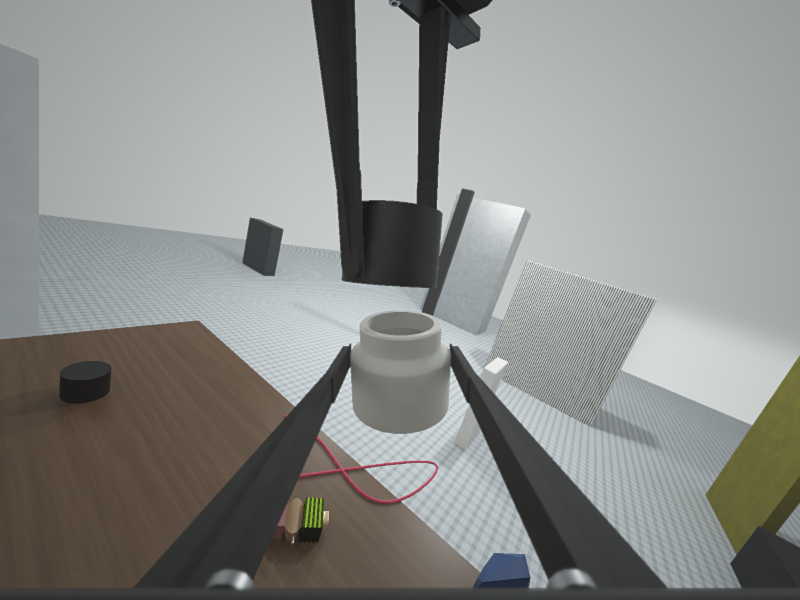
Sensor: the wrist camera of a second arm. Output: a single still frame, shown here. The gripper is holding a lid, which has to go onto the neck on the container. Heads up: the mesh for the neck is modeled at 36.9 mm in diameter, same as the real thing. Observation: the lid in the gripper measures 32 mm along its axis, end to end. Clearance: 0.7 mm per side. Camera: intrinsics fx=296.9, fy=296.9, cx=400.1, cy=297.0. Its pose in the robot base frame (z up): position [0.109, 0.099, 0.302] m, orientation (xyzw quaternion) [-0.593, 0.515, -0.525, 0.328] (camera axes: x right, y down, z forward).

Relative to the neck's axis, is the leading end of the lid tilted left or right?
Left
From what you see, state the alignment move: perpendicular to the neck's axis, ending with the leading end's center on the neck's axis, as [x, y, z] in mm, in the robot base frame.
[-4.4, -4.4, 1.3]
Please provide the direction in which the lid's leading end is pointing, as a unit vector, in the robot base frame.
[-0.18, -0.20, -0.96]
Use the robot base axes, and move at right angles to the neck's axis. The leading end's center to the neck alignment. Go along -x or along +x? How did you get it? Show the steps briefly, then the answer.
Move right ≈ 4.9 mm, along [-0.06, -0.96, 0.28]
Move farther from the camera ≈ -4.1 mm, along [1.00, -0.06, 0.02]
x: 4.9 × -0.06 + -4.1 × 1.0 = -4.4 mm
So: -x
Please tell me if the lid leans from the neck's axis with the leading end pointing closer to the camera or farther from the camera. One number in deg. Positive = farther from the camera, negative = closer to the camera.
-11
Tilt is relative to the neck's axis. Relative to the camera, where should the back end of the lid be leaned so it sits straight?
Toward the camera
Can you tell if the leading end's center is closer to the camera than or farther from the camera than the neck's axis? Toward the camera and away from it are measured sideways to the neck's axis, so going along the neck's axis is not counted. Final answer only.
Farther
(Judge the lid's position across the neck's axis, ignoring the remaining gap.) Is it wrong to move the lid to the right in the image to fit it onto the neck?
No
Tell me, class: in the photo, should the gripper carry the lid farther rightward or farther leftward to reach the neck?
It should carry it farther rightward.
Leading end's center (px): x=389, y=283
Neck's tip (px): x=400, y=322
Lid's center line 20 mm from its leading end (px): x=392, y=238
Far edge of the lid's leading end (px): x=389, y=282
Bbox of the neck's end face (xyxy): [361, 310, 440, 337]
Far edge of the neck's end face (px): x=399, y=310
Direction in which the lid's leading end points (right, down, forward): [-0.07, 0.99, 0.08]
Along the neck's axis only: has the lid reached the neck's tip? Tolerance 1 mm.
No
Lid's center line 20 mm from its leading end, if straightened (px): x=389, y=238
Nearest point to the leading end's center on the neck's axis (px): x=400, y=285
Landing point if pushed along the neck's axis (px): x=389, y=319
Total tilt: 11°
